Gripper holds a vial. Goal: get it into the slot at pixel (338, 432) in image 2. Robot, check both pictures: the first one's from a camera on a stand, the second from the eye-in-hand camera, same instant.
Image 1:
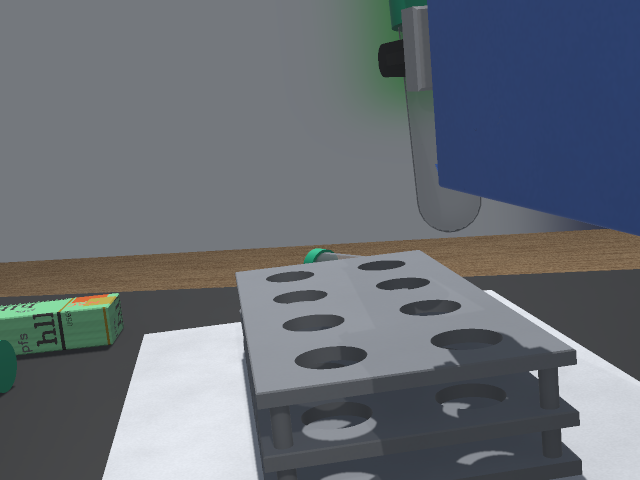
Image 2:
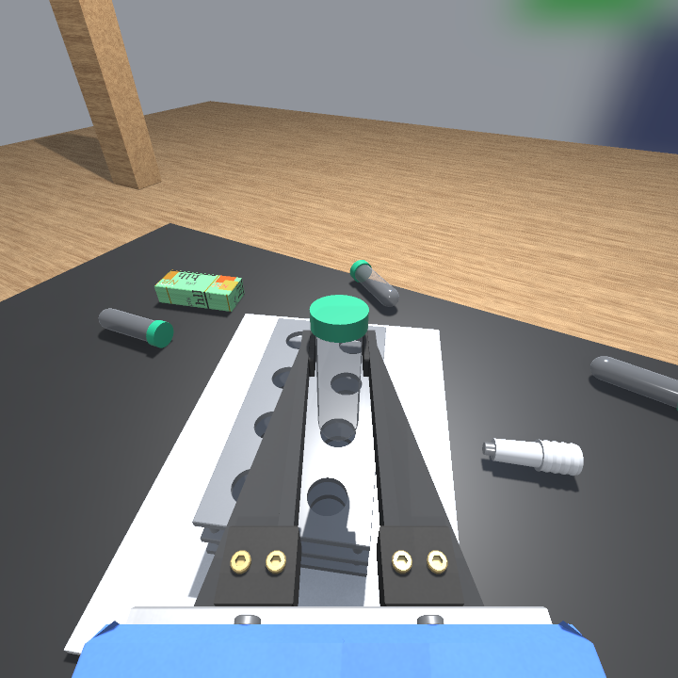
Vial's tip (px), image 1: (452, 231)
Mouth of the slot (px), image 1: (430, 307)
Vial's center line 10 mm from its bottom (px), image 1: (448, 196)
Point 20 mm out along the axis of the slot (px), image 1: (425, 245)
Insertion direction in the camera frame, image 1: [0.10, 0.98, 0.16]
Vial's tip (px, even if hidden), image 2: (338, 433)
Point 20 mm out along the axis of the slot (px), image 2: (338, 408)
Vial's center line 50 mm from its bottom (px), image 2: (338, 345)
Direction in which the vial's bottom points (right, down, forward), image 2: [-0.01, 0.83, 0.56]
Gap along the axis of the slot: 27.0 mm
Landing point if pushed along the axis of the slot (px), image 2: (338, 466)
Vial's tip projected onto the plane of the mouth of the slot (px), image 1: (459, 322)
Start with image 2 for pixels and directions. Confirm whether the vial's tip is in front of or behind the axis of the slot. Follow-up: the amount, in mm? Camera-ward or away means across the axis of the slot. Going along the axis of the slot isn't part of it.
In front, 21.3 mm
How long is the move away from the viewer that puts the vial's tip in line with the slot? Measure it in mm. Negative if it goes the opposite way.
21.3
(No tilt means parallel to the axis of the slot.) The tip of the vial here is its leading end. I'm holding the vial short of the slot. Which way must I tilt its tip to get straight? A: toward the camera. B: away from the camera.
B
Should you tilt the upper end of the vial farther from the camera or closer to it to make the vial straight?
closer
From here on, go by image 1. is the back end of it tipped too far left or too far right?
left
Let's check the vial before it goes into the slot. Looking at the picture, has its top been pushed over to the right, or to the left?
Left
